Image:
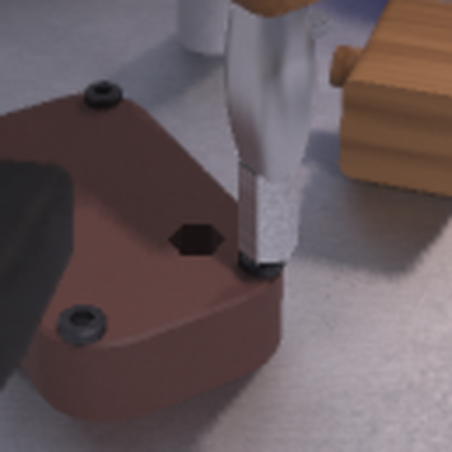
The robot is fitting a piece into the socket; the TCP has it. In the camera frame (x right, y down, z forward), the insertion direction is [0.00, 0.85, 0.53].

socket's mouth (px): [196, 239]
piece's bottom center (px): [268, 247]
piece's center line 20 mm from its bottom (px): [269, 130]
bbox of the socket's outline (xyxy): [169, 224, 224, 255]
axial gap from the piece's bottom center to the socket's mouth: 5 mm
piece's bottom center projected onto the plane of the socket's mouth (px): [268, 275]
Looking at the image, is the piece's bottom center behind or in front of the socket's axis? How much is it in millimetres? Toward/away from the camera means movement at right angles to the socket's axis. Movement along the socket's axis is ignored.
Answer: 9 mm in front
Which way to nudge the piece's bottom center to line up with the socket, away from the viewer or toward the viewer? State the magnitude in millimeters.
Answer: 9 mm away
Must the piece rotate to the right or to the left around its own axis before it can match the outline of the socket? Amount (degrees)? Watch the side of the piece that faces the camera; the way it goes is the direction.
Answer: 7 deg left
